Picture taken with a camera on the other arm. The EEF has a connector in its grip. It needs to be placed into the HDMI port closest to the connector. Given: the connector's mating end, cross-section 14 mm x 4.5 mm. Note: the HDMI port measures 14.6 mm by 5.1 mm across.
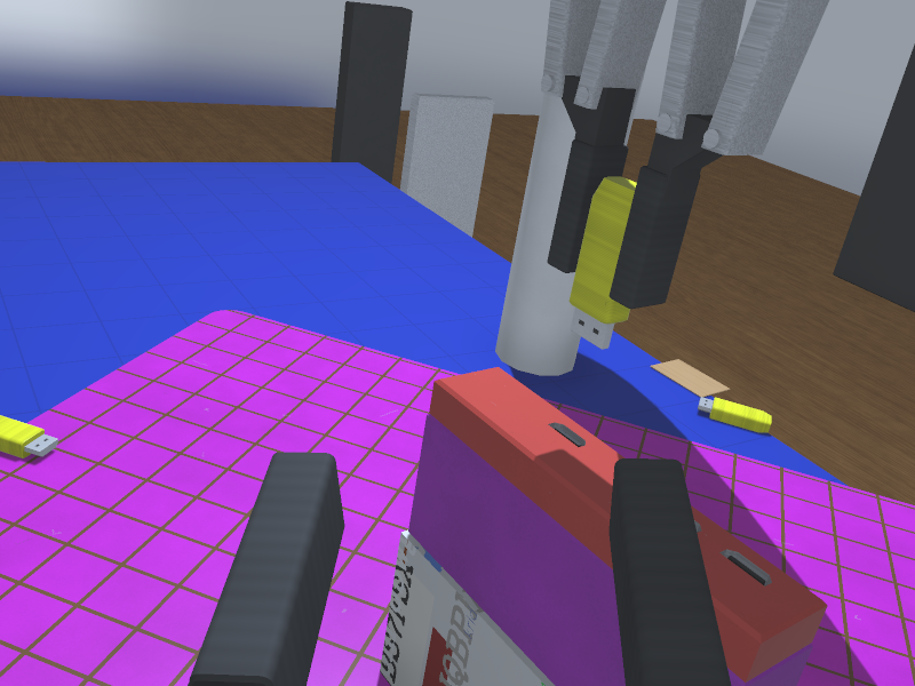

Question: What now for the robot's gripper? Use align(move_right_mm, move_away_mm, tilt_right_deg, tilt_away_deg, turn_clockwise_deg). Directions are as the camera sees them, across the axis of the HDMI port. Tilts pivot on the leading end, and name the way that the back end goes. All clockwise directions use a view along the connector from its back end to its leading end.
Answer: align(0.1, -0.2, 0, 0, 0)
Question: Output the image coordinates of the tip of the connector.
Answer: (590, 338)
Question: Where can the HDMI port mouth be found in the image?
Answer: (568, 433)
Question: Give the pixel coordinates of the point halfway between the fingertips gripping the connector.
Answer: (604, 282)
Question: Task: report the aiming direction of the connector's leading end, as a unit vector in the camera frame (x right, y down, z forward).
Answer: [-0.15, 0.89, 0.42]
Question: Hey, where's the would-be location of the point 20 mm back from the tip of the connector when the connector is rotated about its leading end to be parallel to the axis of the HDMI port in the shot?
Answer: (605, 277)
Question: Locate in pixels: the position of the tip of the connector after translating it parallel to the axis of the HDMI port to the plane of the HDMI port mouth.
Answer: (568, 433)
